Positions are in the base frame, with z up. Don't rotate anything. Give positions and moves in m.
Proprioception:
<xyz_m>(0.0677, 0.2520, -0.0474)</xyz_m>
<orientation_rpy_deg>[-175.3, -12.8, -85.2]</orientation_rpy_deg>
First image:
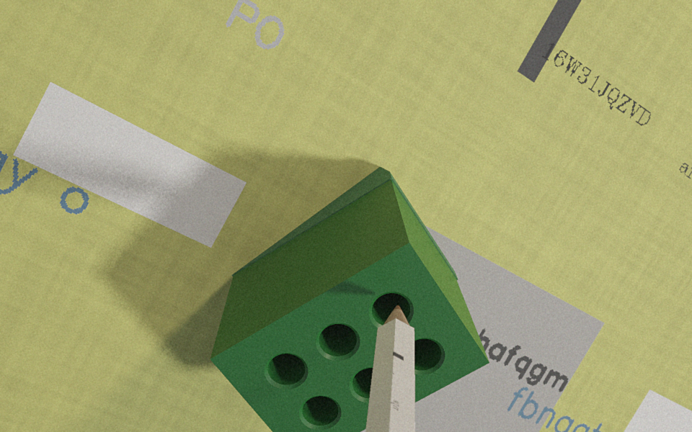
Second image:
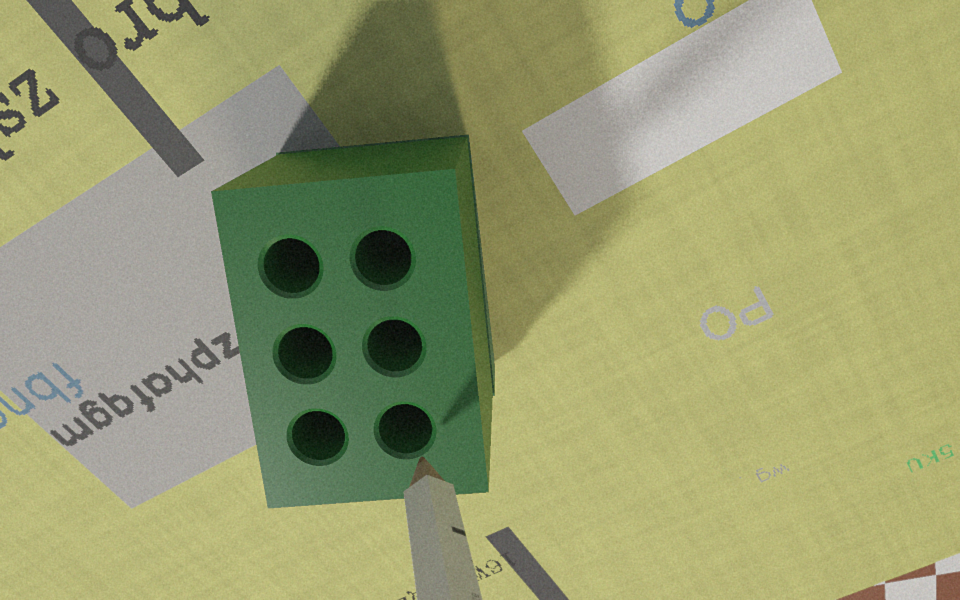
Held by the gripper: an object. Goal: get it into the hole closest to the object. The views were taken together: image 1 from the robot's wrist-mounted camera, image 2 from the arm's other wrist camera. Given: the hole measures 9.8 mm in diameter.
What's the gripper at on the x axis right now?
0.0677
